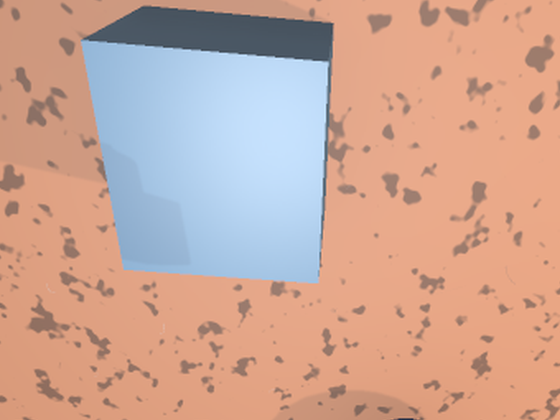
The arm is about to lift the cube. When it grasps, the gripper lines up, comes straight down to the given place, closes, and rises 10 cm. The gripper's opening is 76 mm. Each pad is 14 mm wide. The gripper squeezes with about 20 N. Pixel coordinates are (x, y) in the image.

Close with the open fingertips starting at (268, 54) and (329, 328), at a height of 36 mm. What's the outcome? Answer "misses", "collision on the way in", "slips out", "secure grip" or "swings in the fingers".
collision on the way in
